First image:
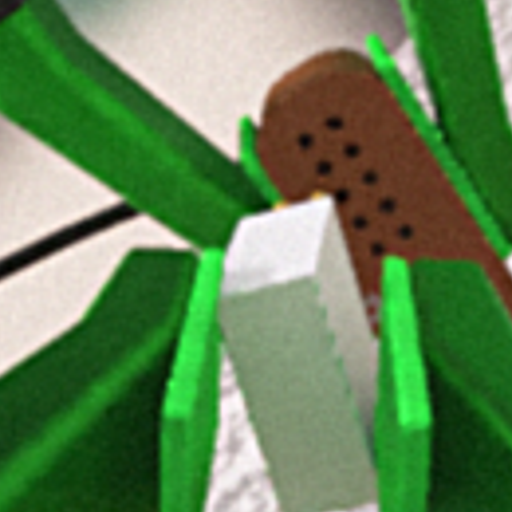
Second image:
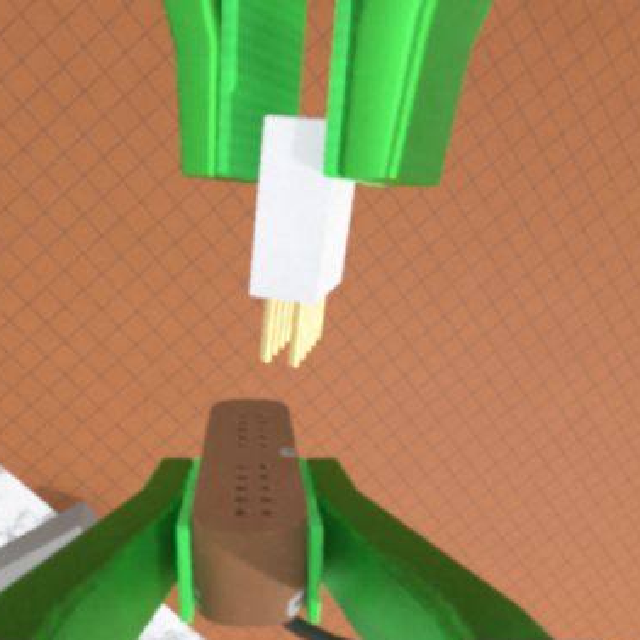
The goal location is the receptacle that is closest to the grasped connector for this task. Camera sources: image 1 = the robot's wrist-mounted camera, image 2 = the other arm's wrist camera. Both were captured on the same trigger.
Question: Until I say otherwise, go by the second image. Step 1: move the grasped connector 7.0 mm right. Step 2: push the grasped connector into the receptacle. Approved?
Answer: No. That move goes the wrong way. Swing the grasped connector's tail end 5° left and 2° away from the camera, pivoting on its tip. Turn it 16° counterclockwise, as seen from its tail end. Move the grasped connector 7.0 mm left. Then push it straight in.

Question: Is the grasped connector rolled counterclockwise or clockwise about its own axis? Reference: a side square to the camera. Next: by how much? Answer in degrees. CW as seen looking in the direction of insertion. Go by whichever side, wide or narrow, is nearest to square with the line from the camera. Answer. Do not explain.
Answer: 11° clockwise

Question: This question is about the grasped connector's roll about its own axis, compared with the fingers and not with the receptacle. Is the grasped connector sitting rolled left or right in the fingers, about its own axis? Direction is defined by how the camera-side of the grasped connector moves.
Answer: Right
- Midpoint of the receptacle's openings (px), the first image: (356, 188)
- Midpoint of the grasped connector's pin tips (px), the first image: (323, 277)
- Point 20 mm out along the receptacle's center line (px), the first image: (364, 227)
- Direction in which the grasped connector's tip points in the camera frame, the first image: [0.07, -0.22, 0.97]
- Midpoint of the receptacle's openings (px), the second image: (254, 487)
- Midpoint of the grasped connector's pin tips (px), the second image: (291, 347)
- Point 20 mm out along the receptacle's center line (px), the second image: (254, 395)
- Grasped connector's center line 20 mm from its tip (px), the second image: (305, 239)
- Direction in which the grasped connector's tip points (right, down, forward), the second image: [-0.09, 0.92, 0.37]
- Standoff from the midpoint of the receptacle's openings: 29.4 mm
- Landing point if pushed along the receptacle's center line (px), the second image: (288, 486)
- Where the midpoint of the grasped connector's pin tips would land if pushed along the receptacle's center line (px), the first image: (317, 213)

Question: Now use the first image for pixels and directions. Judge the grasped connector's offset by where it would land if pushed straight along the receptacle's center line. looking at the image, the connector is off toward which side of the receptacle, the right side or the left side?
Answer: the left side
